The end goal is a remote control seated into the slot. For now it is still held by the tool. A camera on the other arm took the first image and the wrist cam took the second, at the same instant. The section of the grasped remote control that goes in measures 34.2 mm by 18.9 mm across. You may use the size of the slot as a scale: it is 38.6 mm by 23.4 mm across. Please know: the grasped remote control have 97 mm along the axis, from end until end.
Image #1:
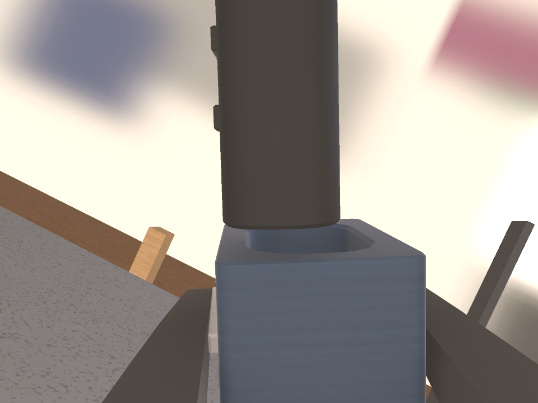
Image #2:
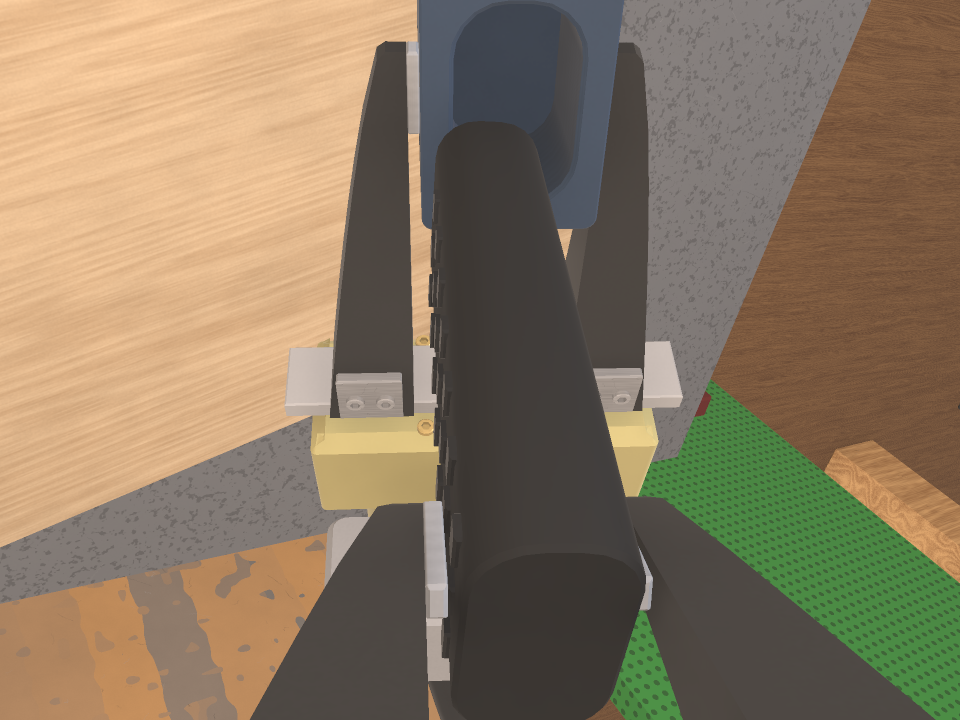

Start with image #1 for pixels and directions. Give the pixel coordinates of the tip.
(280, 216)

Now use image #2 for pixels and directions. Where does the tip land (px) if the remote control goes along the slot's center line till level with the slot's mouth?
(480, 188)

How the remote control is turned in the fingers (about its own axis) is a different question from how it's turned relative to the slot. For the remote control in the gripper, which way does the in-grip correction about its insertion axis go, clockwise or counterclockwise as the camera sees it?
counterclockwise

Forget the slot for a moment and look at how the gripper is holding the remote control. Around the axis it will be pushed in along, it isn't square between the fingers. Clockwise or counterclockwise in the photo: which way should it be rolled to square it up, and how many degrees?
counterclockwise, 3 degrees

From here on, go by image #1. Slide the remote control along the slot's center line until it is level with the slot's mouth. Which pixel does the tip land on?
(281, 250)

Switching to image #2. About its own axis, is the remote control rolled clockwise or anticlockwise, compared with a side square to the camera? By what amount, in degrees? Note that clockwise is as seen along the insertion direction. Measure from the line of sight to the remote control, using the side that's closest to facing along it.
Clockwise, 12°

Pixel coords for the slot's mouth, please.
(516, 112)

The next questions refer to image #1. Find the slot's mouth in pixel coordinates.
(304, 235)

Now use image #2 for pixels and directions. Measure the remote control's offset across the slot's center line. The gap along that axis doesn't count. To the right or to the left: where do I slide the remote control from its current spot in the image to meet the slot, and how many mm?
To the right, 9.3 mm

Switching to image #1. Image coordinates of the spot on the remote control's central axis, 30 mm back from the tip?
(276, 45)

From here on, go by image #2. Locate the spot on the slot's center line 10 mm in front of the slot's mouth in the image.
(521, 135)

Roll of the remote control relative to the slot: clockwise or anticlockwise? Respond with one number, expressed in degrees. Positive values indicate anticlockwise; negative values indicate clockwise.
-3

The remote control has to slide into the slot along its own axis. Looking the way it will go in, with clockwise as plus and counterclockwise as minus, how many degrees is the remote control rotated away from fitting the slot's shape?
+3°

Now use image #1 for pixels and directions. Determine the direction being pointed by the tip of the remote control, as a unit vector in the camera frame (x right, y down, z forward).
[0.03, 1.00, 0.09]

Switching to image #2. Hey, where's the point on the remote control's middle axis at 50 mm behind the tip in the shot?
(505, 371)

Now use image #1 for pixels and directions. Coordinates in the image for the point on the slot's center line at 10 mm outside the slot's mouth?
(303, 188)

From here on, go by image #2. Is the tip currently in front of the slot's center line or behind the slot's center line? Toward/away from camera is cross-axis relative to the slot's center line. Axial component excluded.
Behind

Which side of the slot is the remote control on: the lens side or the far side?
the far side

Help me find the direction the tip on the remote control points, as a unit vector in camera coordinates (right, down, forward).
[-0.07, -0.63, 0.77]

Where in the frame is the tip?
(482, 204)
